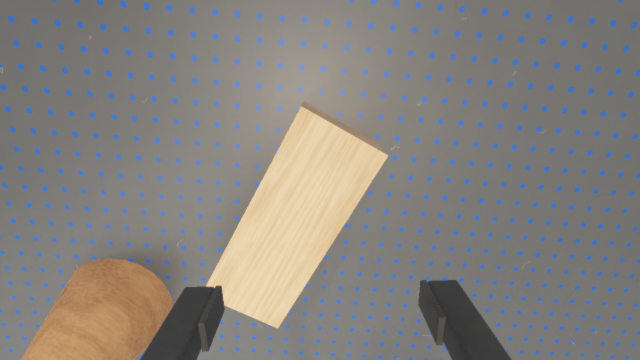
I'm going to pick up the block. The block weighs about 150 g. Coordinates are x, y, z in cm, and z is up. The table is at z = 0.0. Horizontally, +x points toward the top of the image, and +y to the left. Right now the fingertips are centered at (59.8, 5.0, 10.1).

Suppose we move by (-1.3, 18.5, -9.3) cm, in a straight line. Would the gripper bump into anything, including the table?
No

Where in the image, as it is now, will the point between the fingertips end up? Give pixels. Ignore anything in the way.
(36, 221)
